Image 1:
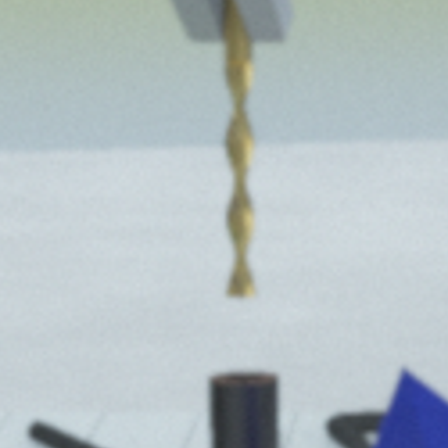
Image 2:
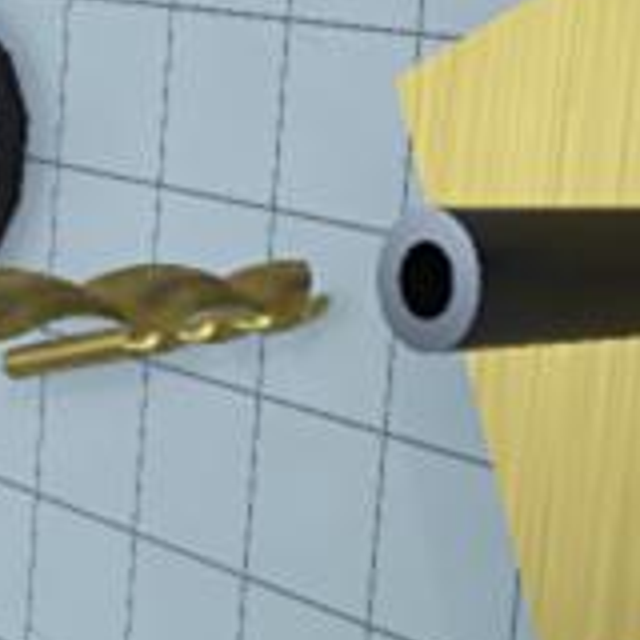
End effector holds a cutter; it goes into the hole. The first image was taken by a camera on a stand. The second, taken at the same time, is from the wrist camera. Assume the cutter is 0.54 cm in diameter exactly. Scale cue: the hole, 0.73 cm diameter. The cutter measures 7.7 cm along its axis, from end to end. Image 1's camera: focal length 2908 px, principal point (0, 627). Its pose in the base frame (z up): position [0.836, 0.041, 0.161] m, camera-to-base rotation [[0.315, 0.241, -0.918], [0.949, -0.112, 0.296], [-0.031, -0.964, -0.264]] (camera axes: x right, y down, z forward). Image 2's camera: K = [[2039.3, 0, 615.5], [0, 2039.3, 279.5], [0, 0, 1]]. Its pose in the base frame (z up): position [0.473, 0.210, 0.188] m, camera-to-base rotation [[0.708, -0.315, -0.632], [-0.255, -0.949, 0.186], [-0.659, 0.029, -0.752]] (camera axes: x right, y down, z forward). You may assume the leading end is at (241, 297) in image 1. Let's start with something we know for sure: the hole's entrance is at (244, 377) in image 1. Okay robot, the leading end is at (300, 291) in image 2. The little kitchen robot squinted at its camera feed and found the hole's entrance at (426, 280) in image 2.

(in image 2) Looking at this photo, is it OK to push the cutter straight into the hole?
Yes. It's lined up and straight, so slide it straight in.
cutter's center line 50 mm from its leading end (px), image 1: (237, 19)
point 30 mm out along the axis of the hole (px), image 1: (242, 214)
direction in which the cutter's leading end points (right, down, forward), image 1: [0.03, 0.96, 0.26]
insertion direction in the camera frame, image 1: [0.03, 0.96, 0.26]
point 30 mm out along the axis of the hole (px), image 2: (146, 291)
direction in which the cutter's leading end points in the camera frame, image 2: [0.66, -0.03, 0.75]
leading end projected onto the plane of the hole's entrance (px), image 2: (431, 285)
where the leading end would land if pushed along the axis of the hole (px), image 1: (241, 377)
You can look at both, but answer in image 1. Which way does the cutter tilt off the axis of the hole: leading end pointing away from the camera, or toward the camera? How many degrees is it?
0 degrees
